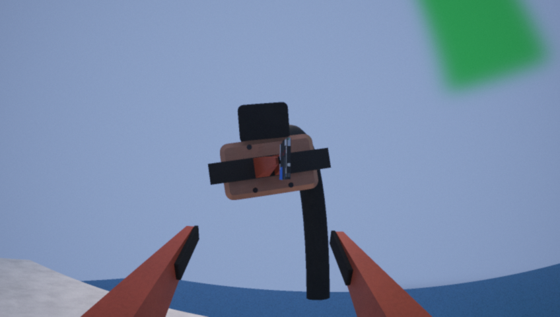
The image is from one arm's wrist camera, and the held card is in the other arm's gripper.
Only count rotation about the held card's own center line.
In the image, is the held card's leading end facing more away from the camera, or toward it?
toward

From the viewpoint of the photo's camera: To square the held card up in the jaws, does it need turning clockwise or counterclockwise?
counterclockwise

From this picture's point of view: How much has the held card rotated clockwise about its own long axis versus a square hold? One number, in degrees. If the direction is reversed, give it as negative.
9.2
